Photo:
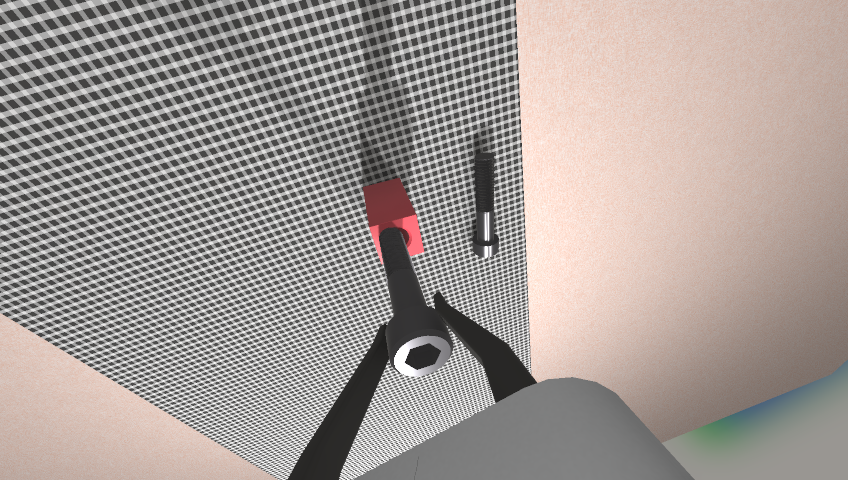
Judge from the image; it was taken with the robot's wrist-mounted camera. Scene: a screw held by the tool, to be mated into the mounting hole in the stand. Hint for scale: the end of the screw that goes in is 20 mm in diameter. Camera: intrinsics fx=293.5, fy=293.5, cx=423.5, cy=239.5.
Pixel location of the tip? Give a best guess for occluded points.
(390, 237)
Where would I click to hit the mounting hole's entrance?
(397, 239)
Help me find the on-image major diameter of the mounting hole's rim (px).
26 px
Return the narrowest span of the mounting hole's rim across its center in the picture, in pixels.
21 px
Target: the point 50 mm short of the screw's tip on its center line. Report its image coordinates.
(400, 273)
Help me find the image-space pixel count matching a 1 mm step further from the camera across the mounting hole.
1.0
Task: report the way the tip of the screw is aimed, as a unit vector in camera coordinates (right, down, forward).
[-0.22, -0.48, 0.85]
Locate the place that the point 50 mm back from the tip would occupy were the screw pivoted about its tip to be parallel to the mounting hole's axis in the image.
(401, 276)
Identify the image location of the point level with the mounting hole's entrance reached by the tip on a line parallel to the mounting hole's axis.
(390, 237)
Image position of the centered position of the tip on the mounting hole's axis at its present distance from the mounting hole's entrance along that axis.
(397, 240)
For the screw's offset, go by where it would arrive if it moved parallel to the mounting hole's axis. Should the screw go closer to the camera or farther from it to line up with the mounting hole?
Farther
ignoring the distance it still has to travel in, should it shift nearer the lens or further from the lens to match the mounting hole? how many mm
further from the lens, 4 mm
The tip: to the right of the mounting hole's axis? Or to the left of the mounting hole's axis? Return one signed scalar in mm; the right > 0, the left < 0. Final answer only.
-4
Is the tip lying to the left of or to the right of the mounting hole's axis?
left
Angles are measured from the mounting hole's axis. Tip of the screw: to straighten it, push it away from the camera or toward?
Toward
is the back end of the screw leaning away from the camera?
no
